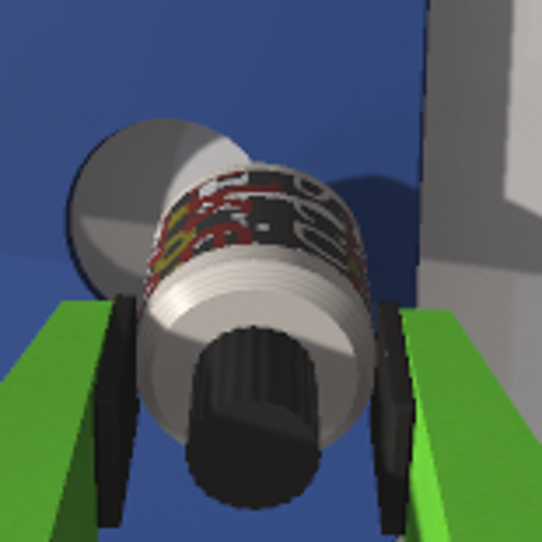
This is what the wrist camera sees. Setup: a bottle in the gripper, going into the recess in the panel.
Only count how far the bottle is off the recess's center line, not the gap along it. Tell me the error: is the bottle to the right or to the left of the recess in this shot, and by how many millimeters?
To the right, 12 millimeters
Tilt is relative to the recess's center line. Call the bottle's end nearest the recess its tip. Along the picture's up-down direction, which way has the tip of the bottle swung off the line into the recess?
Upward
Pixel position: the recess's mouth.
[168, 226]
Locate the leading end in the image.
[258, 250]
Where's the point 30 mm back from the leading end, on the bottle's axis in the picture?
[254, 405]
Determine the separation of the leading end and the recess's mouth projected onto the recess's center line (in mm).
5 mm
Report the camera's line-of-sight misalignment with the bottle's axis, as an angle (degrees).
28°
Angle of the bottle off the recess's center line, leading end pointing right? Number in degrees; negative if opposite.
-9
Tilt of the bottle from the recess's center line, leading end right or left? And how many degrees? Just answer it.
Left, 9°
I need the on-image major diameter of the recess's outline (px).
216 px
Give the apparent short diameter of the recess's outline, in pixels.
206 px
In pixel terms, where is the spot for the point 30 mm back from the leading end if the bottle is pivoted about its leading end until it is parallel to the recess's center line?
[200, 310]
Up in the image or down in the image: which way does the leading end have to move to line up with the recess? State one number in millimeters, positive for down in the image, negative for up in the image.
-1
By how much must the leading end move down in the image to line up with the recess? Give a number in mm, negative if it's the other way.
-1
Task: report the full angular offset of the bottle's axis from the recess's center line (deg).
20°
